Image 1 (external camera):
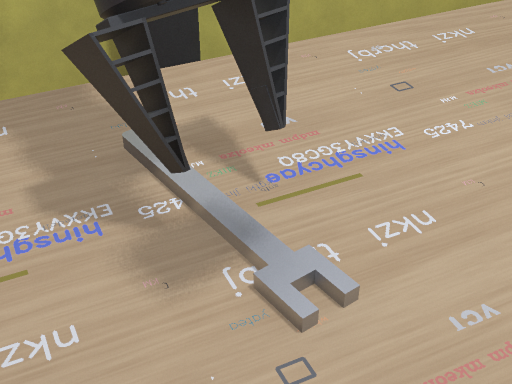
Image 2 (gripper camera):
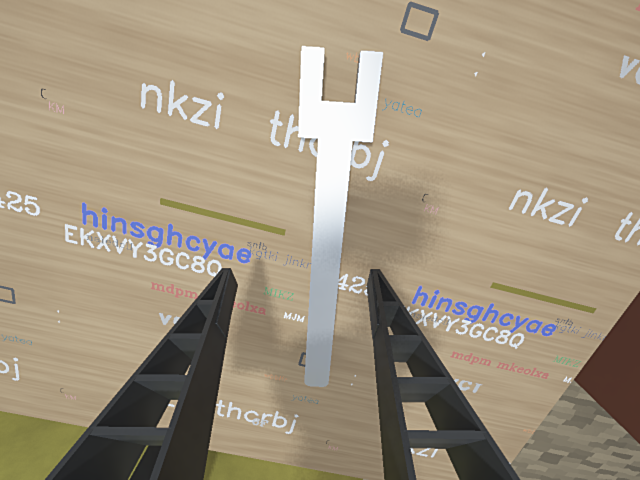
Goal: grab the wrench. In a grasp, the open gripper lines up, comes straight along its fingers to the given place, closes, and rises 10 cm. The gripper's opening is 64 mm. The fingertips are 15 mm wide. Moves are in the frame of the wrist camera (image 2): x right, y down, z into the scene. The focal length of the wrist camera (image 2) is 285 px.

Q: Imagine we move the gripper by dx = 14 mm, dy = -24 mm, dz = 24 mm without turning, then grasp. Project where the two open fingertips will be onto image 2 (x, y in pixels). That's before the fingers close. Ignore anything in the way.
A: (272, 229) and (386, 230)

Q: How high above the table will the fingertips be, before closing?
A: 10 mm

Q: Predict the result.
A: It's held firmly, and lifts cleanly.

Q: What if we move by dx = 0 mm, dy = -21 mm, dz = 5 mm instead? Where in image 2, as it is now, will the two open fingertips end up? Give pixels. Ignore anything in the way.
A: (238, 233) and (366, 234)

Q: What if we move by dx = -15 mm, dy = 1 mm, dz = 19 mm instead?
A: (217, 274) and (335, 275)
